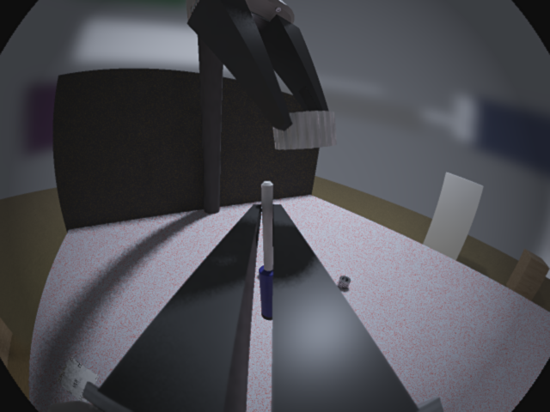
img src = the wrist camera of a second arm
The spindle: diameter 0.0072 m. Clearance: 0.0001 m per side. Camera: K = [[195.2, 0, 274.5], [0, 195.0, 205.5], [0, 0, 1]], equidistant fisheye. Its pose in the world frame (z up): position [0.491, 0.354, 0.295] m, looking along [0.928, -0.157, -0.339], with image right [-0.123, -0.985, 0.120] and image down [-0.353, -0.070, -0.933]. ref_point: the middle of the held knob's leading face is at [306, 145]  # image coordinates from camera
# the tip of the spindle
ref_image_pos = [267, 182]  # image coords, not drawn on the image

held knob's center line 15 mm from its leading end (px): [303, 115]
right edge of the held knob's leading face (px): [333, 143]
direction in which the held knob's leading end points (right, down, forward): [0.11, 0.92, 0.37]
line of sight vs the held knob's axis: 85 degrees
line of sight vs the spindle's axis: 77 degrees

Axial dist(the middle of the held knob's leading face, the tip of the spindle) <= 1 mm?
no
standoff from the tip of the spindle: 23.4 mm
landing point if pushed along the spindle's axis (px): [304, 191]

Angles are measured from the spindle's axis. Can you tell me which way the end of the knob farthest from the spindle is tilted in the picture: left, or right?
Left

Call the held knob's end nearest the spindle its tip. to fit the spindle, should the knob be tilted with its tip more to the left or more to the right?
left

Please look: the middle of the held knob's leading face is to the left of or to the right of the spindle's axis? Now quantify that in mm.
right, 21.1 mm

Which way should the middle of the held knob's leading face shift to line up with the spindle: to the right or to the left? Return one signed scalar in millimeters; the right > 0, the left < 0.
-21.1

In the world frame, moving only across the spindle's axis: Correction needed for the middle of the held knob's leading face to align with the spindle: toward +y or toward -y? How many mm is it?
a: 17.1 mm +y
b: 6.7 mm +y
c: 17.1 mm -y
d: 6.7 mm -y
a

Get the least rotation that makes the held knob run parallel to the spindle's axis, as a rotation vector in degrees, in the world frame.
[7, 1, 0]

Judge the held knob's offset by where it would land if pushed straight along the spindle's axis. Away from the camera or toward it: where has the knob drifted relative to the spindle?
Toward it

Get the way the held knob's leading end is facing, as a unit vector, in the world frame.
[0.00, -0.23, -0.97]

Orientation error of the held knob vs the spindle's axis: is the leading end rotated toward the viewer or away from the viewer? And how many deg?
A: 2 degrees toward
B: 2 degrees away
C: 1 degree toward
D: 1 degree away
B

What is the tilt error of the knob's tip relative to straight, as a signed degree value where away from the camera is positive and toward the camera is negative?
+2°

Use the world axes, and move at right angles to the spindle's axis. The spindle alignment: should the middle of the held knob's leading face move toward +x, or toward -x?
+x
